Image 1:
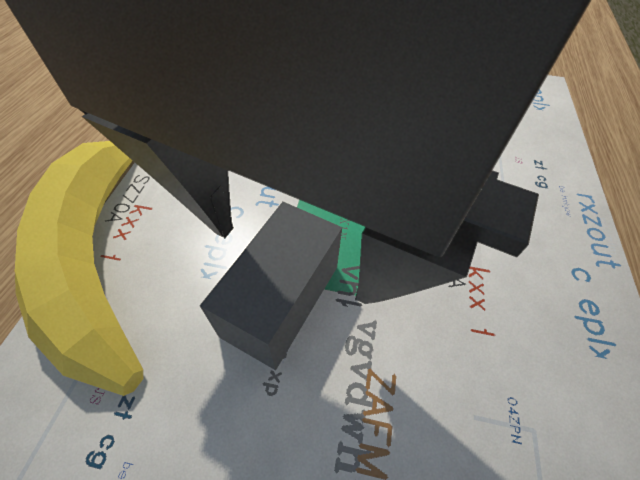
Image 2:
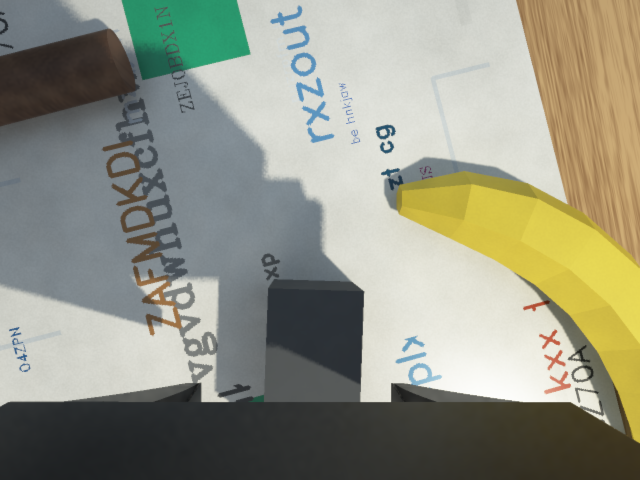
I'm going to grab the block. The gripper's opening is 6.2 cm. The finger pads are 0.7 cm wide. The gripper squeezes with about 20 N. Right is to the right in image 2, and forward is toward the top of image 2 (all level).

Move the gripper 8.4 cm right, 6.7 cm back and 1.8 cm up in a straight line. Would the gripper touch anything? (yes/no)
no
